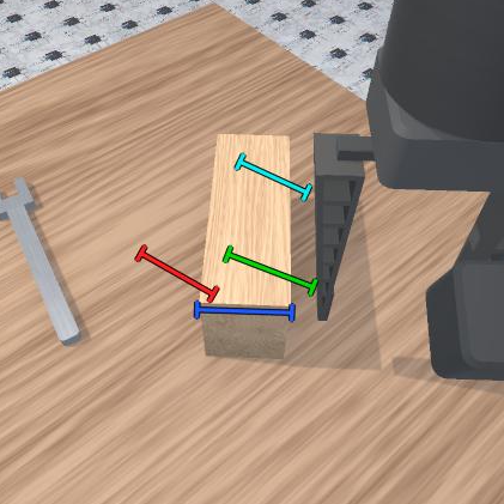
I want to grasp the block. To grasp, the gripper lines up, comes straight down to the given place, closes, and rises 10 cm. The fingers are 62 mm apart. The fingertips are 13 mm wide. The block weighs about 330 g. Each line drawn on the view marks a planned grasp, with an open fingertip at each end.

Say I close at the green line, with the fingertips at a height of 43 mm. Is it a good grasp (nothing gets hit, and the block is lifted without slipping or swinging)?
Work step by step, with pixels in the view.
Open fingertips: [228, 254] and [313, 287]
Way in: a finger hits the block at [220, 235].
Answer: No
